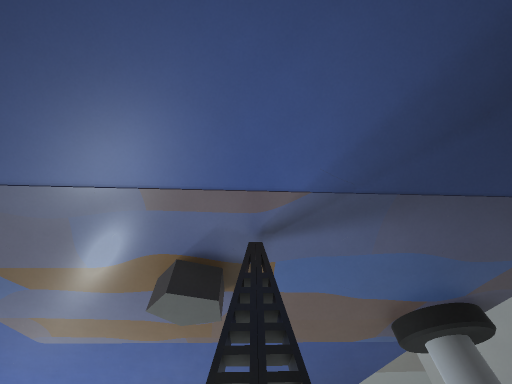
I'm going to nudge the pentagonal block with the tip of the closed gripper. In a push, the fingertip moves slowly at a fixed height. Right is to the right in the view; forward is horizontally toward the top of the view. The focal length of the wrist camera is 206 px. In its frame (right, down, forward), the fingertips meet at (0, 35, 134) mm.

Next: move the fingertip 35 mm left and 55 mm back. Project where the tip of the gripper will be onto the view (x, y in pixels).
(212, 287)

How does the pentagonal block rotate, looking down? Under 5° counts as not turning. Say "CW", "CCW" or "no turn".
CW

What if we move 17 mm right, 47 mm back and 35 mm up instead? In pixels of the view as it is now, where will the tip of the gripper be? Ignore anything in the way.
(282, 332)
